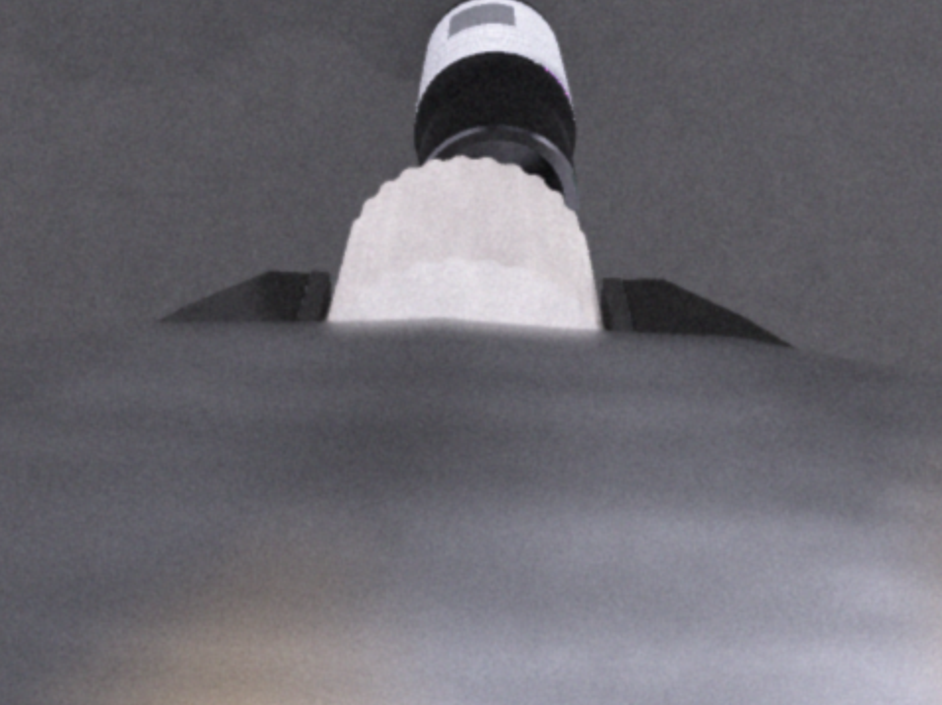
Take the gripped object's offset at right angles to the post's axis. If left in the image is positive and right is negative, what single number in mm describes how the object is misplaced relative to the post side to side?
+3.6 mm
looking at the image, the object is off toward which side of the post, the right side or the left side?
the left side
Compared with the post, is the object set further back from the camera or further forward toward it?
Further forward
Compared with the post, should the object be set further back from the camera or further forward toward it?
Further back
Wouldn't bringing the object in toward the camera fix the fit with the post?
No
